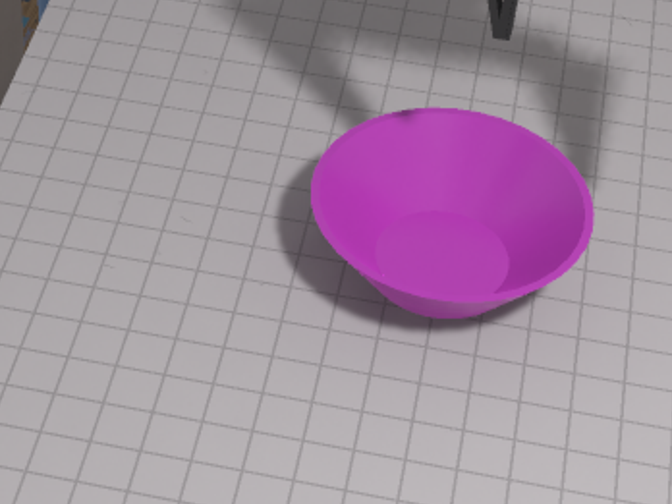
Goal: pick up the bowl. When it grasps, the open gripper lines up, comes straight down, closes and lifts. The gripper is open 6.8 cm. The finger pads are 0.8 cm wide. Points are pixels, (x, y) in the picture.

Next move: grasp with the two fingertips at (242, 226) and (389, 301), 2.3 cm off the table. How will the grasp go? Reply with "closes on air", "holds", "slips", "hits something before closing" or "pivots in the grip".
hits something before closing
